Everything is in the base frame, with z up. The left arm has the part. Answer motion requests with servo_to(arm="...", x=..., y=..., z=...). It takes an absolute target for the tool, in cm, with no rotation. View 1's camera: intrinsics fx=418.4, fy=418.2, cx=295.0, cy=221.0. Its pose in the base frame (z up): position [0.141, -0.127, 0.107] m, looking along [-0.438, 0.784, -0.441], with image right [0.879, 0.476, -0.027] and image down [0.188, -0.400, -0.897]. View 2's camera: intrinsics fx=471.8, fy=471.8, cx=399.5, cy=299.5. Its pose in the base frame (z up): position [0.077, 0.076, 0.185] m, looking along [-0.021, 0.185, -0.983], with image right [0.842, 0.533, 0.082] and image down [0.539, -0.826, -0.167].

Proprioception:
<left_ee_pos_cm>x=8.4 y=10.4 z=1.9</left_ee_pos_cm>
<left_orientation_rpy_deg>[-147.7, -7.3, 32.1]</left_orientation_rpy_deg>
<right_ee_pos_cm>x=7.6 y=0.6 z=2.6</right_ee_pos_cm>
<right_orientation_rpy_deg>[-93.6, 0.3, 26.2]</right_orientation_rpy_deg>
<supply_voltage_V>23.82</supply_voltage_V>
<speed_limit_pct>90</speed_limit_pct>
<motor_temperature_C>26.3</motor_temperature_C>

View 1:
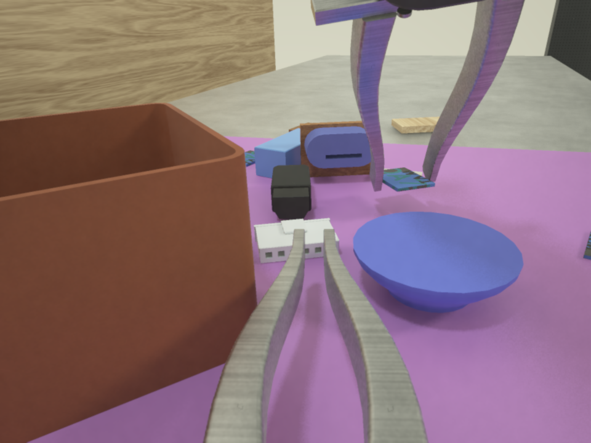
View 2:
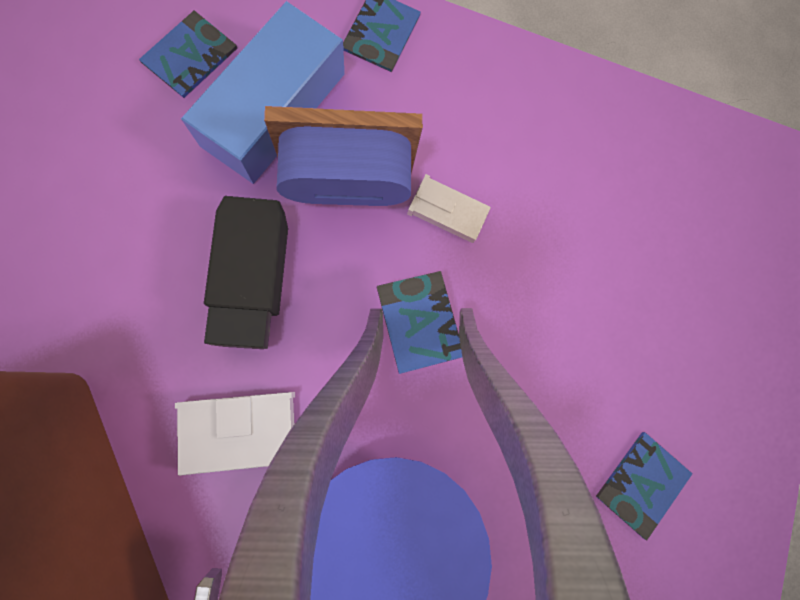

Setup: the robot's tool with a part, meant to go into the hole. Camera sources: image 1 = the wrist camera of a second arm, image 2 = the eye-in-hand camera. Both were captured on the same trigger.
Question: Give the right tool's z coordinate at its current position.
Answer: 2.6 cm
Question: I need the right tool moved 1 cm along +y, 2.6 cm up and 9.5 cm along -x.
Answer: servo_to(arm="right", x=-1.9, y=1.6, z=5.2)
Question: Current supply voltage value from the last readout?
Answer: 23.82 V
